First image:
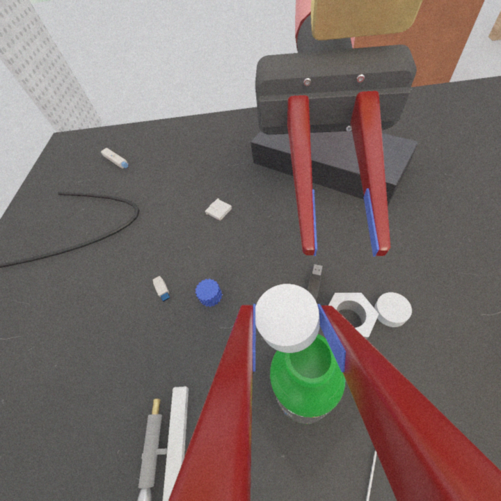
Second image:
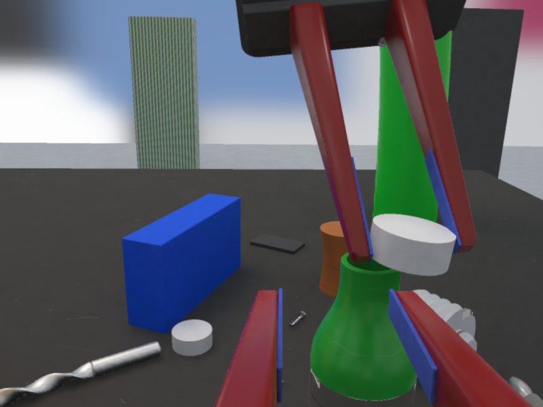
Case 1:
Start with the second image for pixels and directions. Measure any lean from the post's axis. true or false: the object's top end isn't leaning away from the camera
false
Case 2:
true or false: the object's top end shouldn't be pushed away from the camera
true
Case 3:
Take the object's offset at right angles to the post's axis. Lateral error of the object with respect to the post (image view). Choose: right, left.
Right
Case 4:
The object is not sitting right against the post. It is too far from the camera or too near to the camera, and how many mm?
Too near to the camera, by 10.7 mm.
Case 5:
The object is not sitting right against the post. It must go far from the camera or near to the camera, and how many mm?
Far from the camera, by 10.7 mm.
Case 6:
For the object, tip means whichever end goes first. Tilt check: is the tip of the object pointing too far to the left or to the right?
left
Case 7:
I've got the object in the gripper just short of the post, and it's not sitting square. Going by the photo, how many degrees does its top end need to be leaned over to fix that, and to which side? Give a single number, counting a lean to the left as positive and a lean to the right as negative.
6.2°
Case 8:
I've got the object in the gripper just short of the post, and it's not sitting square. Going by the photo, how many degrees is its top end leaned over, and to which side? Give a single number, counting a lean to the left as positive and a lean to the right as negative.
-6.2°
